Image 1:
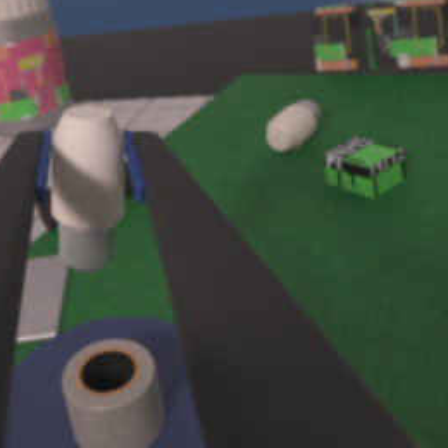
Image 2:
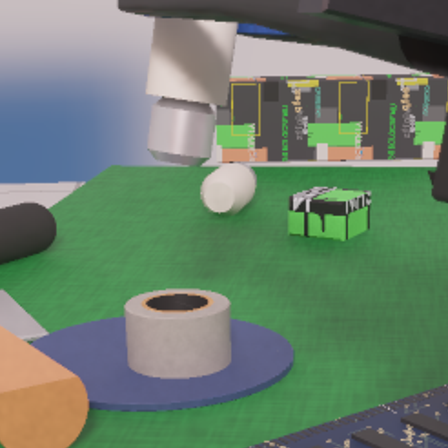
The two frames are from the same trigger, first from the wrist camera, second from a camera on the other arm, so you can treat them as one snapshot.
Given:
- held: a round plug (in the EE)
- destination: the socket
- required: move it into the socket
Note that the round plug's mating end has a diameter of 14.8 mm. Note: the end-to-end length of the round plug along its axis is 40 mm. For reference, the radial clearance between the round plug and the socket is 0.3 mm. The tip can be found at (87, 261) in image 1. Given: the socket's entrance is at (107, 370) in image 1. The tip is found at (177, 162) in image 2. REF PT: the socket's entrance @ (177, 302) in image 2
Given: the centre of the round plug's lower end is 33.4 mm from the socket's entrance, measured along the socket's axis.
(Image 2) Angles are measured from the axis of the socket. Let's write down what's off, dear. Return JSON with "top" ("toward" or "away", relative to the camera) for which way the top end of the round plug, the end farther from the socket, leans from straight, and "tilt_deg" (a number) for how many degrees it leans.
{"top": "away", "tilt_deg": 6.1}
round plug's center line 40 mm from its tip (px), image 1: (88, 112)
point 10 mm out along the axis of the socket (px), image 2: (175, 262)
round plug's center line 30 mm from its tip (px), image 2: (195, 25)
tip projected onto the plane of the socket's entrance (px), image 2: (183, 302)
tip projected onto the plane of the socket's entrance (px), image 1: (112, 372)

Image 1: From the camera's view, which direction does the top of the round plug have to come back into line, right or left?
Left
